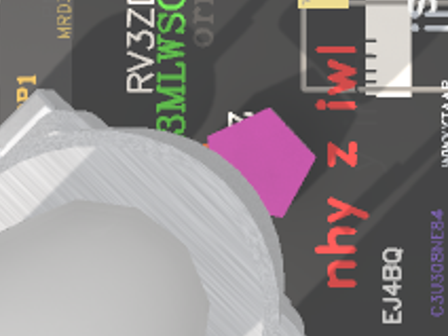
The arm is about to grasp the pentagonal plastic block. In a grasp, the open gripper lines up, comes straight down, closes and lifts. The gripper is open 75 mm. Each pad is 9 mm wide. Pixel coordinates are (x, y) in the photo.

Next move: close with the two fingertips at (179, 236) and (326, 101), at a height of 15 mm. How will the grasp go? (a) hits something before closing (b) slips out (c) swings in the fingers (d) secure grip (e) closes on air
d
